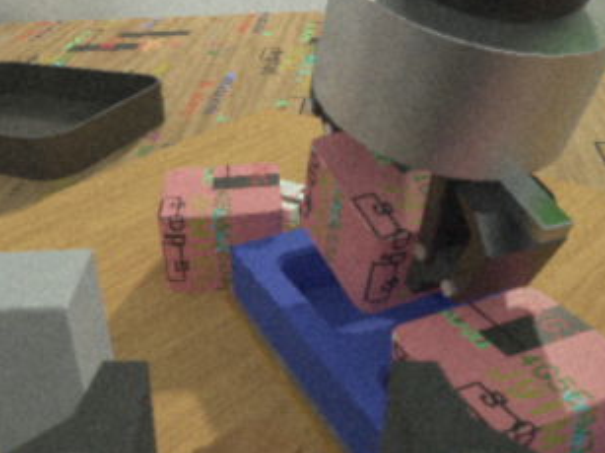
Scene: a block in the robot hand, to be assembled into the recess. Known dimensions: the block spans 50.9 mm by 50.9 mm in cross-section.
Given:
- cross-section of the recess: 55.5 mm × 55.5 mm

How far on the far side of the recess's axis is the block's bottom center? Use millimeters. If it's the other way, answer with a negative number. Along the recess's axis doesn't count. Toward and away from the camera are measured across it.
3.0

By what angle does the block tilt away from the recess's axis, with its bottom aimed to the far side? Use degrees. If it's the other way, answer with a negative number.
16.5

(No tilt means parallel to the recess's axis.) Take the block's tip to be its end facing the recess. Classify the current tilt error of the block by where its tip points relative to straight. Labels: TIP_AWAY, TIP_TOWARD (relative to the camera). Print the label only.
TIP_AWAY

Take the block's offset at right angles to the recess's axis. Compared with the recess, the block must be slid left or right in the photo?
Left

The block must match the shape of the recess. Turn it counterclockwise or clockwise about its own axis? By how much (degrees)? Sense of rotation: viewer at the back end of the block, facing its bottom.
0.5 degrees clockwise
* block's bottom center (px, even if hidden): [390, 245]
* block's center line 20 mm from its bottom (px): [401, 204]
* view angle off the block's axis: 45.3 degrees
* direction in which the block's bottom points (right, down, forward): [-0.04, 0.68, 0.73]
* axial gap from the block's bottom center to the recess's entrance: 10.1 mm
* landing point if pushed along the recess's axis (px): [389, 269]
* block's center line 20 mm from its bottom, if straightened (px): [391, 193]
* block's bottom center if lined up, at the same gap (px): [375, 249]
